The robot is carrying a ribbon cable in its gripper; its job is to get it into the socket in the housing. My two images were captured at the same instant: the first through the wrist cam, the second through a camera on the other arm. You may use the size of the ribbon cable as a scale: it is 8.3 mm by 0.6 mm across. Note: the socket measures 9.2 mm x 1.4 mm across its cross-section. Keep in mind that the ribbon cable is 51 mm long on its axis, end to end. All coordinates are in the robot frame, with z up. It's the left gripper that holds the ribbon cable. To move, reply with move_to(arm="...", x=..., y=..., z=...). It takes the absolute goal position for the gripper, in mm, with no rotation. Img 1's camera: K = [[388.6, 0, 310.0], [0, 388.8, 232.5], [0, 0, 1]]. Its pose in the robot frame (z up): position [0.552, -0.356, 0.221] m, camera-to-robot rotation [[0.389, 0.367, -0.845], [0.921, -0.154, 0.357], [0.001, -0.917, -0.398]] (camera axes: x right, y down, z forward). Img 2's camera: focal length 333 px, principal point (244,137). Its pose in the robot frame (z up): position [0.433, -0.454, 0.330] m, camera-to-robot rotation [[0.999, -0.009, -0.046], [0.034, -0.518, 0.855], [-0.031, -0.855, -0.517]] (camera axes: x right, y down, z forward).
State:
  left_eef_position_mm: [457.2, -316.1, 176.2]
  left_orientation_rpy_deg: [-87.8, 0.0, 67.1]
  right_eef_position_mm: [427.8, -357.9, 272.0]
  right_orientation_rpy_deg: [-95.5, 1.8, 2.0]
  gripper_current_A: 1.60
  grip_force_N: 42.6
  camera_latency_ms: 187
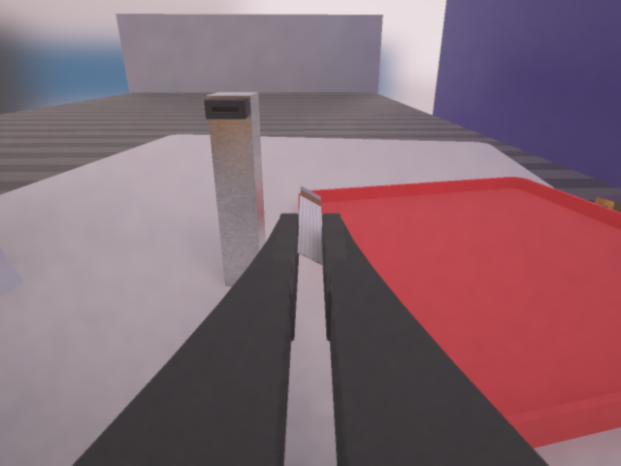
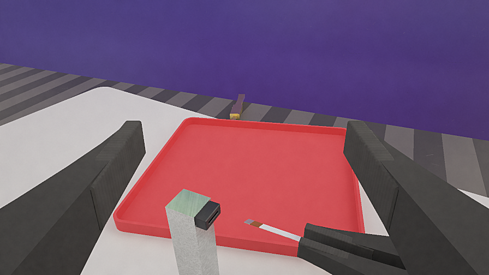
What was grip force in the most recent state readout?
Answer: 42.6 N
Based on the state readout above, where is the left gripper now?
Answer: [457.2, -316.1, 176.2]
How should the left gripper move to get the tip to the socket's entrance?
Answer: move_to(arm="left", x=441.9, y=-342.3, z=205.1)
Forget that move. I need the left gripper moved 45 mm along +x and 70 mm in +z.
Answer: move_to(arm="left", x=502.2, y=-316.1, z=246.2)
